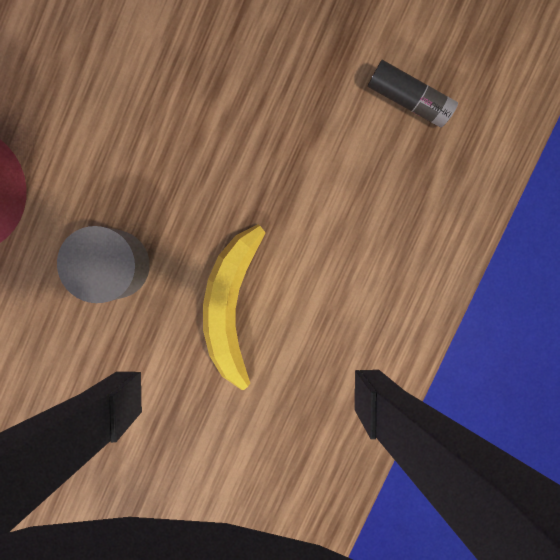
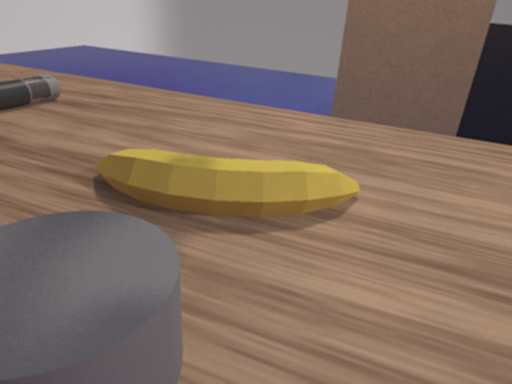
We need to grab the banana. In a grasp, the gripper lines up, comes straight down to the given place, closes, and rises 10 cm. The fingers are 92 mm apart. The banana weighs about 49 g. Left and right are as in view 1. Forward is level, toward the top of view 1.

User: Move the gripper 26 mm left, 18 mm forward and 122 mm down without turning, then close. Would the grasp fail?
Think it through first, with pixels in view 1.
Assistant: Open fingertips: [165, 309] and [284, 309]
Their height above the table: 28 mm
Way in: clear.
Between the pads: nothing. They close 5 mm short of it.
Answer: Yes.

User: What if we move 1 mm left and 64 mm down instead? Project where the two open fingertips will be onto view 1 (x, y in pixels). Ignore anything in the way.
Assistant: [179, 352] and [329, 351]

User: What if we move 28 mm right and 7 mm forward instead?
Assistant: [205, 375] and [417, 374]

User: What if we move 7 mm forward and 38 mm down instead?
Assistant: [167, 352] and [338, 351]

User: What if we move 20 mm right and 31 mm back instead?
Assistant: [190, 461] and [399, 459]

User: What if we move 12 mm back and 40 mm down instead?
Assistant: [169, 385] and [336, 383]

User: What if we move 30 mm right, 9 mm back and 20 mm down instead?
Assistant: [219, 394] and [405, 393]

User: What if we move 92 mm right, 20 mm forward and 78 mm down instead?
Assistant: [326, 315] and [464, 315]
